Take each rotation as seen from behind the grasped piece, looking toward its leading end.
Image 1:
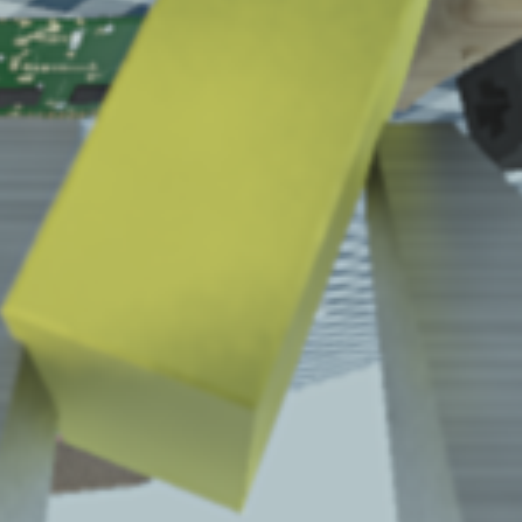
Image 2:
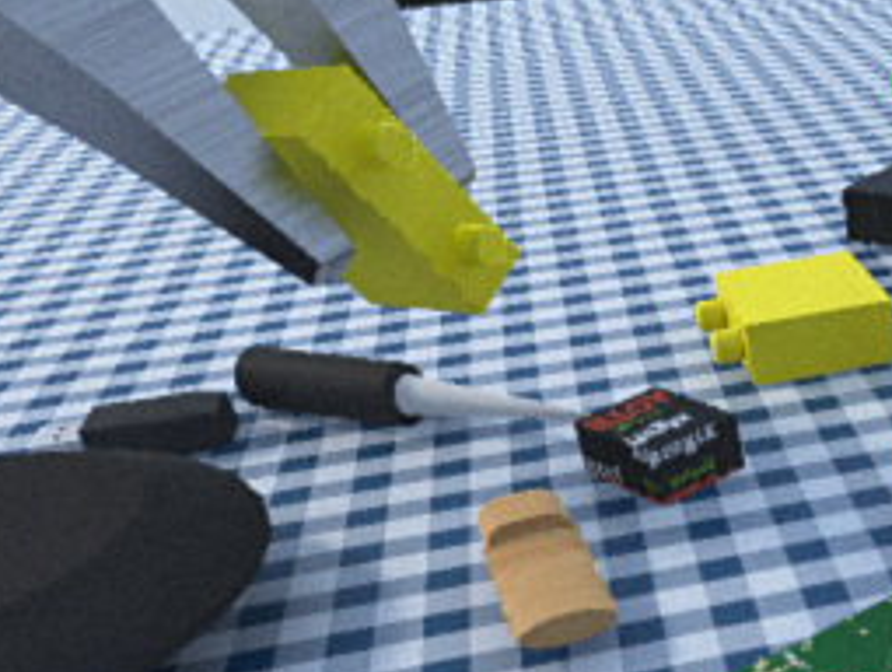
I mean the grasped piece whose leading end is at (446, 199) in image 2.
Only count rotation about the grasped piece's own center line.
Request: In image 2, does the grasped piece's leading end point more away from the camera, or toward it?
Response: Toward
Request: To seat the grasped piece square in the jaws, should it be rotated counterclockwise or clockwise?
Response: Counterclockwise
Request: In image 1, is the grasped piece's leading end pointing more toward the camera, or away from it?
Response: Away
